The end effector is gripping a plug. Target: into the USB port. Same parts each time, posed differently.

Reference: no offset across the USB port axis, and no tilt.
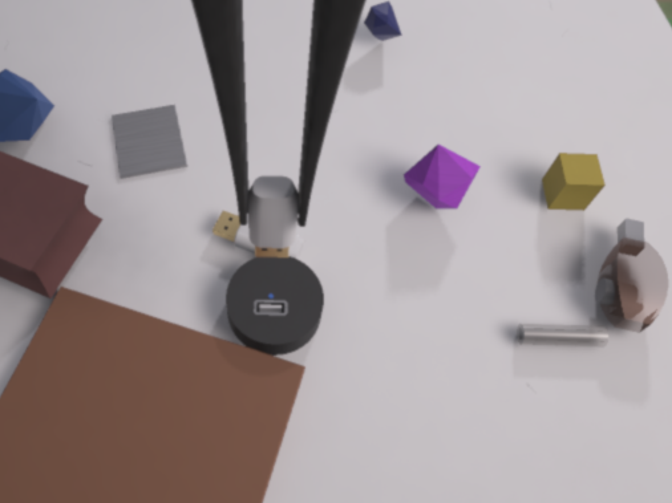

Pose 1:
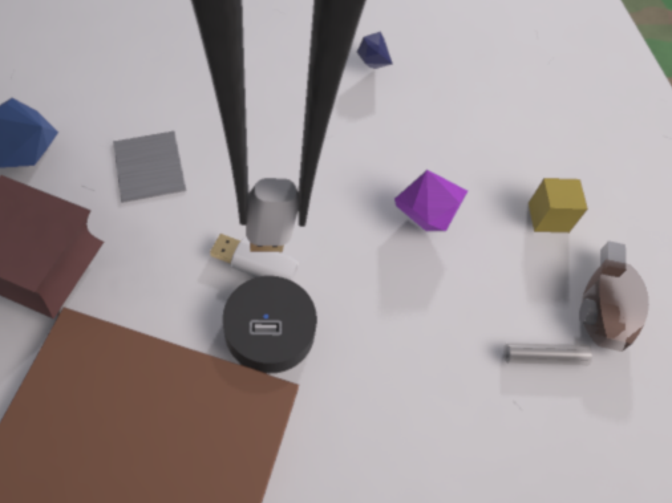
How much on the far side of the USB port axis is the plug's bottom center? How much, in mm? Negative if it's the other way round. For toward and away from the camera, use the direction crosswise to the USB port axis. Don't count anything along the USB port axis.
3.9
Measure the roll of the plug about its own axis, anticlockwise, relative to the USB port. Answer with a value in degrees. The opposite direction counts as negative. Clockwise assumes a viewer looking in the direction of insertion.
2
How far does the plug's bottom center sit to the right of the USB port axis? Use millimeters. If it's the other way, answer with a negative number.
0.1
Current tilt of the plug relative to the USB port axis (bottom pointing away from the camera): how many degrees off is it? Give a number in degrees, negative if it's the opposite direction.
6
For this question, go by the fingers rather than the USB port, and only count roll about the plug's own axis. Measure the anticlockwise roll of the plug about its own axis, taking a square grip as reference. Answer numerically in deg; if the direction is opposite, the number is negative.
2
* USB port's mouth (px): (265, 327)

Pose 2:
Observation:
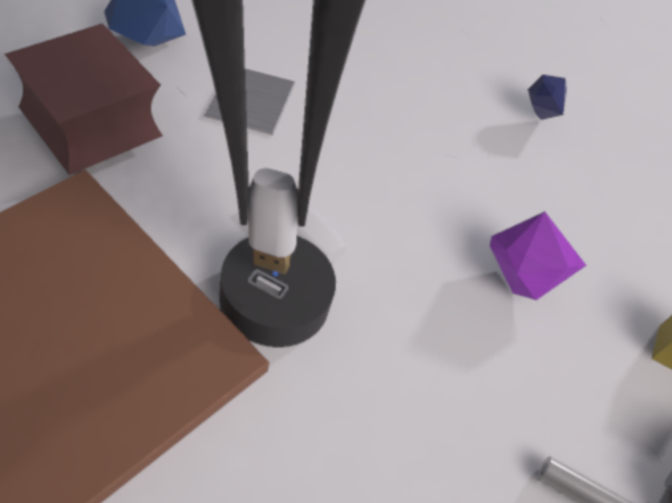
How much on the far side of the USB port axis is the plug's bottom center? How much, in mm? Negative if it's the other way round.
2.2
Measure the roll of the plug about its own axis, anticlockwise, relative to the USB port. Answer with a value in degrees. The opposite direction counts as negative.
8
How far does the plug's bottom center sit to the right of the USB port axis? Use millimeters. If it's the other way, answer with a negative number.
0.0
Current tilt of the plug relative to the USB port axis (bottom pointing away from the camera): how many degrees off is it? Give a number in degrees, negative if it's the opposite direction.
-2
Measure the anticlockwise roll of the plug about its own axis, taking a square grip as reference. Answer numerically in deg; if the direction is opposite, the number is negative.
-21
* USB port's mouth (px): (268, 283)

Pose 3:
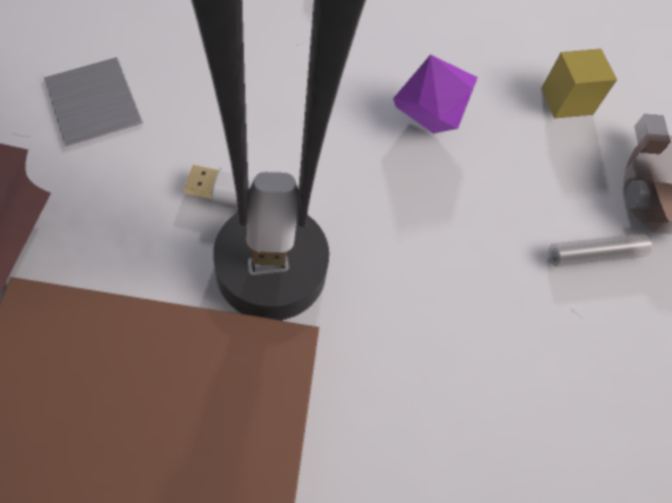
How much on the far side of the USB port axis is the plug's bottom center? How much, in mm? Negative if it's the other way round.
-0.1
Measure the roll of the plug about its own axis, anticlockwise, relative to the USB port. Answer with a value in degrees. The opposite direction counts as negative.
-9
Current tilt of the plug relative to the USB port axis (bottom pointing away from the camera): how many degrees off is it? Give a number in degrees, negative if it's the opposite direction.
-8
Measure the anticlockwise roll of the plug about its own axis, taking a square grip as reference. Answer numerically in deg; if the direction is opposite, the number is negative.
0
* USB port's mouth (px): (268, 264)

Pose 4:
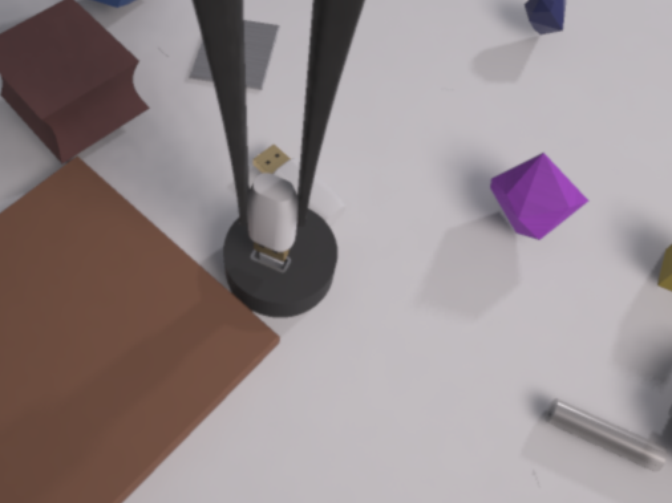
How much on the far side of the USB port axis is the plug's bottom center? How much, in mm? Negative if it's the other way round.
0.0
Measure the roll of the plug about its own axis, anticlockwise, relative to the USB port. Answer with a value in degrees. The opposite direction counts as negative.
0
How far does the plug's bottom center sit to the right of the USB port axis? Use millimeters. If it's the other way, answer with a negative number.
0.0
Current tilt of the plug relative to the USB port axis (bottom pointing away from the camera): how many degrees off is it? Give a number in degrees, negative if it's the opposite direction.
0
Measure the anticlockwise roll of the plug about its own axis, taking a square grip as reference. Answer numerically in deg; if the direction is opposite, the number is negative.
-25
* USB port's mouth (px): (270, 258)

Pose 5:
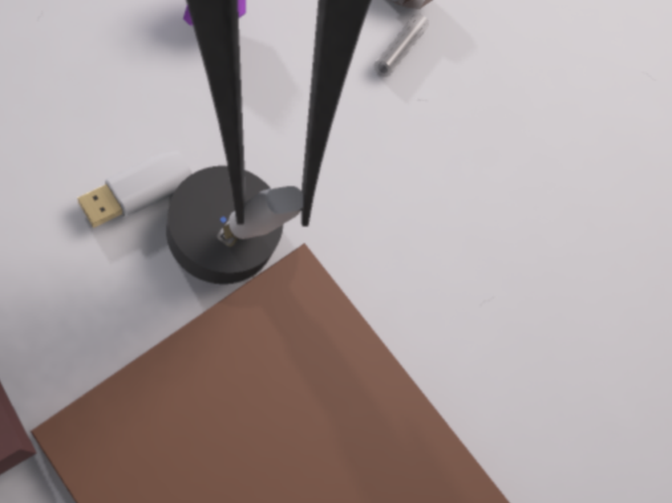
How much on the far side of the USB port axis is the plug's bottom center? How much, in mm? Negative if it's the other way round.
-0.7
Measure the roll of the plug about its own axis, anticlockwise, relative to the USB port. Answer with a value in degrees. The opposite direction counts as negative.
-37
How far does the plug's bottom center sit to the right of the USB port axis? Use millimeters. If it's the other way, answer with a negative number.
1.8
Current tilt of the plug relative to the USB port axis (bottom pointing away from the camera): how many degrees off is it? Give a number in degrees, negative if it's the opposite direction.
4
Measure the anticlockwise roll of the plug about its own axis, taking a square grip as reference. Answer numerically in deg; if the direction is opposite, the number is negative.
17
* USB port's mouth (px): (234, 228)

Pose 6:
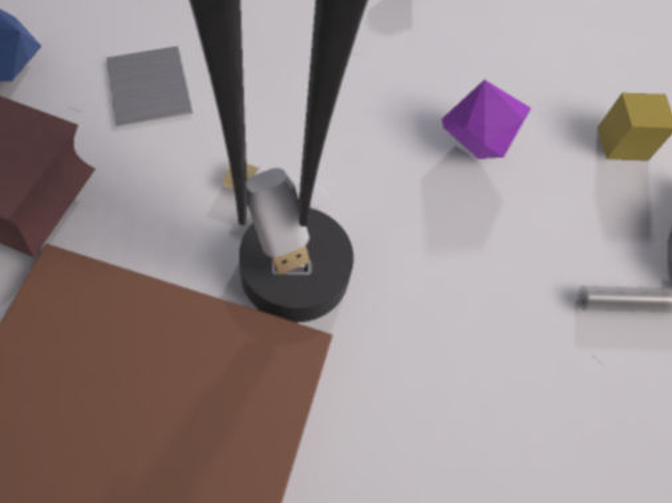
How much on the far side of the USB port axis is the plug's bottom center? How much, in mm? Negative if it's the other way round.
-3.1
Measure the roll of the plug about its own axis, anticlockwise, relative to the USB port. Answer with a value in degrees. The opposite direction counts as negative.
21
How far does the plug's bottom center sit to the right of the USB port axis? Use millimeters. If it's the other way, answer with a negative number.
0.3
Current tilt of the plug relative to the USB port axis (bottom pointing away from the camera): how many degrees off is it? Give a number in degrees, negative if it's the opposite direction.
-11
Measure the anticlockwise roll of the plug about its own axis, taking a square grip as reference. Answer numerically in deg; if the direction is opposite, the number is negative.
20
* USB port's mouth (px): (291, 266)

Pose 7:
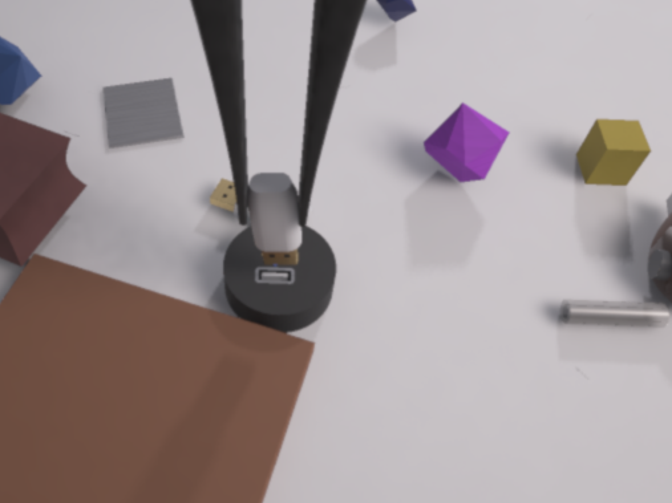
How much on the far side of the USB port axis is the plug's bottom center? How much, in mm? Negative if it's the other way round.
-0.1
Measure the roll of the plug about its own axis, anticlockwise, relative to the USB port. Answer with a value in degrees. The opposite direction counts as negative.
-1
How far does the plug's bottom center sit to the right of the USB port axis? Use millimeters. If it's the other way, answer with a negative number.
2.1
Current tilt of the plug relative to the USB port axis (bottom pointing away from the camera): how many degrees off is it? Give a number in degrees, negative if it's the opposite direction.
0
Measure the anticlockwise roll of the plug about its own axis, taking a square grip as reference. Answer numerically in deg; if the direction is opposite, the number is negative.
-2
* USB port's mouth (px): (274, 275)
